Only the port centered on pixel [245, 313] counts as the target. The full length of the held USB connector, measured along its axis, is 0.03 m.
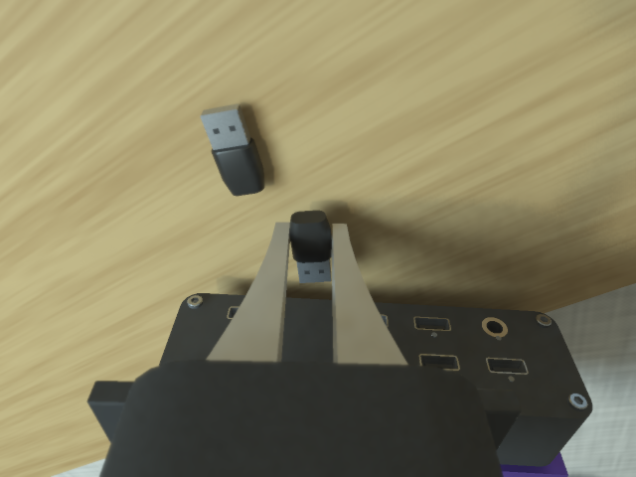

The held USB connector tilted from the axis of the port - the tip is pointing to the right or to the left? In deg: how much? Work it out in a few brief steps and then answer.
Tip at [315, 278]
20 mm back along its center line: [310, 238]
If it were straight, that would be at [317, 238]
The difference has a component of 6.5 px to the left
At about 2.84 px/mm, that's 6.5 / 2.84 = 2.3 mm
Its rear end leans asin(2.3 / 20) = 7° that way, so its tip points to the right
Answer: right, 7 degrees

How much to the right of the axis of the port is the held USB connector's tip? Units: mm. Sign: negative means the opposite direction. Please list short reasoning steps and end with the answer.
Tip at [315, 278], port at [245, 313]
Gap along the axis ≈ 12.1 mm
Pushed straight in, it lands at [314, 300]
Its miss has a component of 69.3 px to the right
Scale that way ≈ 2.58 px/mm
Offset = 69.3 / 2.58 = 26.9 mm
Answer: +26.9

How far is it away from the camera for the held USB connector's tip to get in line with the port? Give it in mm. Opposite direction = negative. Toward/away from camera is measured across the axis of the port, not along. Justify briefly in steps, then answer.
Tip at [315, 278], port at [245, 313]
Gap along the axis ≈ 12.1 mm
Pushed straight in, it lands at [314, 300]
Its miss has a component of 10.4 px further from the camera
Scale that way ≈ 1.95 px/mm
Offset = 10.4 / 1.95 = 5.3 mm
Answer: -5.3

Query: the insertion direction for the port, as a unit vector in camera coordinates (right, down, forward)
[-0.03, 0.76, 0.65]

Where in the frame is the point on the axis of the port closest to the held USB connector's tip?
[243, 291]
